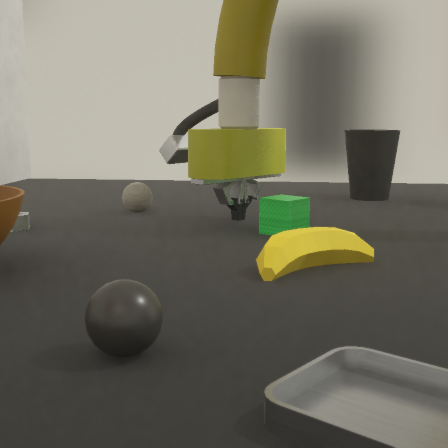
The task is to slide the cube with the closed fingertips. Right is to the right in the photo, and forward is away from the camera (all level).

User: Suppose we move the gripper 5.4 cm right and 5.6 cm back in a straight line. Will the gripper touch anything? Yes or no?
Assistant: Yes
